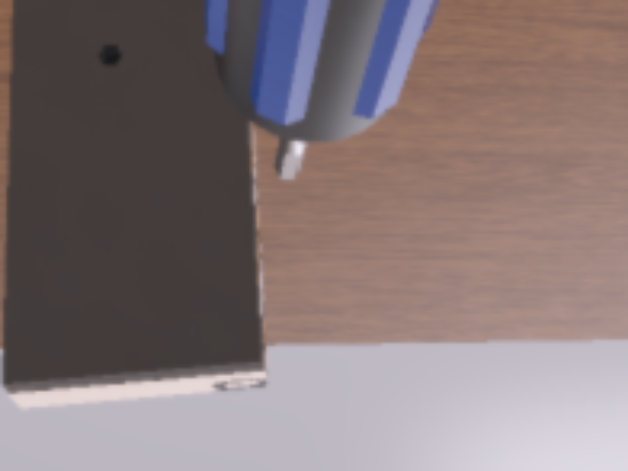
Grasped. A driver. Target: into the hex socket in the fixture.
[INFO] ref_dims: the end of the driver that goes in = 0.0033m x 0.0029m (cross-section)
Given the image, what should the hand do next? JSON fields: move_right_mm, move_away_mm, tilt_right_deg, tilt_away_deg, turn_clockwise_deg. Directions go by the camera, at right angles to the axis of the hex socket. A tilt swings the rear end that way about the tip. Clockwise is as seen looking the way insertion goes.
{"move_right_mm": -19.4, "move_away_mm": 32.4, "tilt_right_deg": -6, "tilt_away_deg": 2, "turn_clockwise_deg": -6}
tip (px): (287, 168)
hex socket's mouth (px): (110, 55)
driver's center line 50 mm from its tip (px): (319, 12)
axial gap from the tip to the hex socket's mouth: 24.9 mm
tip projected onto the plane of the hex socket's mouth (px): (294, 224)
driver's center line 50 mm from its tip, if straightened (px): (266, 11)
